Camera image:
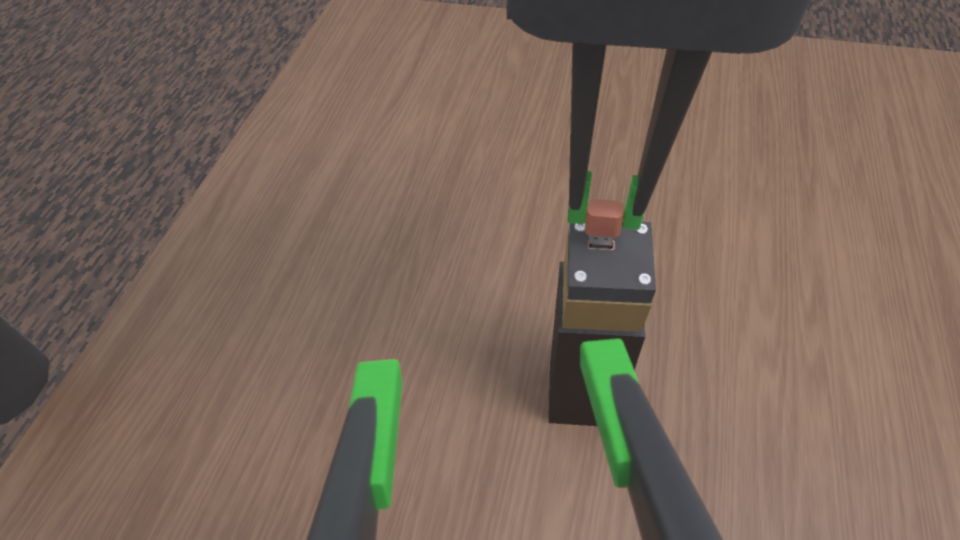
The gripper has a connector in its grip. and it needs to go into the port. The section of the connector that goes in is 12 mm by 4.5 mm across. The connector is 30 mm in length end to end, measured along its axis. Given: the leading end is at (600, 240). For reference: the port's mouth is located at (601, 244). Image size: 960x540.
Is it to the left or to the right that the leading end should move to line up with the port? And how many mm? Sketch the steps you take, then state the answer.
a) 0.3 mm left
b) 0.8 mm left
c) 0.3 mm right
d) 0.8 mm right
Leading end at (600, 240), port at (601, 244)
Gap along the axis ≈ 1.9 mm
Pushed straight in, it lands at (599, 242)
Its miss has a component of 1.6 px to the left
Scale that way ≈ 1.96 px/mm
Offset = 1.6 / 1.96 = 0.8 mm
Answer: d

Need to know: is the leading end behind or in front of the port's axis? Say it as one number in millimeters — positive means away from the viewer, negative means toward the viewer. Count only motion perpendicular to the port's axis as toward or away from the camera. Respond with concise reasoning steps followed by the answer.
Leading end at (600, 240), port at (601, 244)
Gap along the axis ≈ 1.9 mm
Pushed straight in, it lands at (599, 242)
Its miss has a component of 1.4 px away from the viewer
Scale that way ≈ 1.59 px/mm
Offset = 1.4 / 1.59 = 0.9 mm
Answer: +0.9

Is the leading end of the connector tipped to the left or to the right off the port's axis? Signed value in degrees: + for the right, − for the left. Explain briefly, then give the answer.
Leading end at (600, 240)
20 mm back along its center line: (603, 219)
If it were straight, that would be at (604, 217)
The difference has a component of 0.7 px to the left
At about 2.07 px/mm, that's 0.7 / 2.07 = 0.3 mm
Its rear end leans asin(0.3 / 20) = 1° that way, so its leading end points to the right
Answer: +1

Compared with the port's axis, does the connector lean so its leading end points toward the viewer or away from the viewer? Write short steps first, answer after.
Leading end at (600, 240)
20 mm back along its center line: (603, 219)
If it were straight, that would be at (604, 217)
The difference has a component of 1.8 px toward the viewer
At about 1.65 px/mm, that's 1.8 / 1.65 = 1.1 mm
Its rear end leans asin(1.1 / 20) = 3° that way, so its leading end points away from the viewer
Answer: away

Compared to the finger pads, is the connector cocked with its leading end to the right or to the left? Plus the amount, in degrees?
1 degree right
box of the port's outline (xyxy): [589, 240, 613, 249]
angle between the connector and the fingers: 3 degrees
